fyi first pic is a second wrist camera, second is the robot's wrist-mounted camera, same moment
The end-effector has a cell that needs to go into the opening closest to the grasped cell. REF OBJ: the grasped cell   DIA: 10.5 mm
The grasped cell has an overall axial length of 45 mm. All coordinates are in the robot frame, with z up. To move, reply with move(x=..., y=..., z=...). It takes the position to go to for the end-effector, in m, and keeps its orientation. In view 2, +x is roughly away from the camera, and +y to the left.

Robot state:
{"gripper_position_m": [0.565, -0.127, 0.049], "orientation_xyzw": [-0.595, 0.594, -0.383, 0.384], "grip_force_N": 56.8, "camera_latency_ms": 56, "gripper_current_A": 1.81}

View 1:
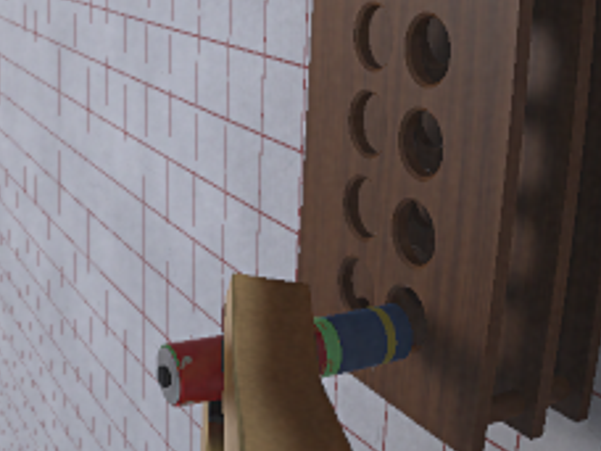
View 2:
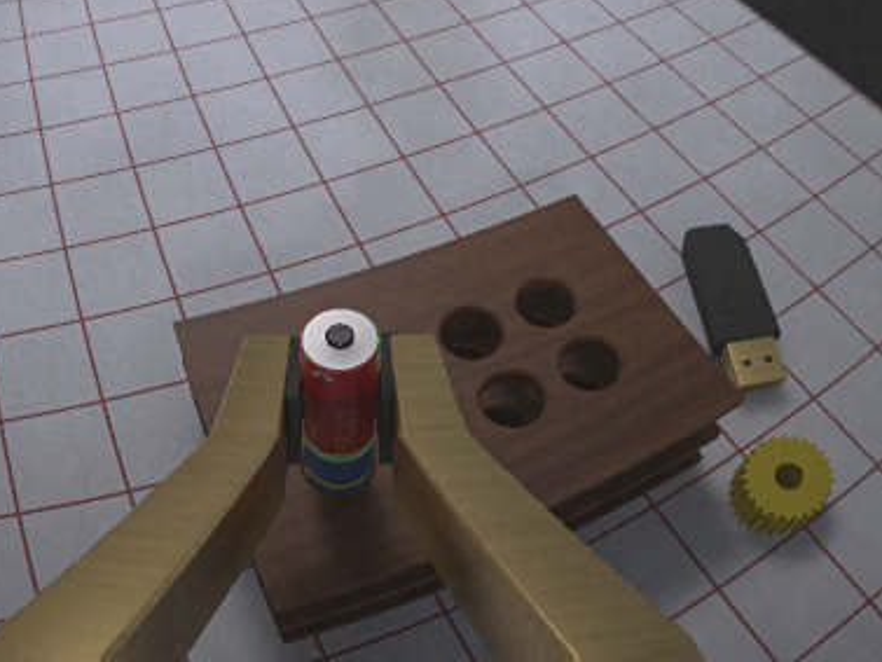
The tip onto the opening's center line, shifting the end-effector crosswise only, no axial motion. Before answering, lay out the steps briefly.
Now at [0.565, -0.127, 0.049]
Move by [0.003, 0.000, 0.000]
x: 0.565 + 0.003 = 0.568
y: -0.127 + 0.000 = -0.127
z: 0.049 + 0.000 = 0.049
=> move(x=0.568, y=-0.127, z=0.049)

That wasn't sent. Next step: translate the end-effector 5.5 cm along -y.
move(x=0.565, y=-0.182, z=0.049)
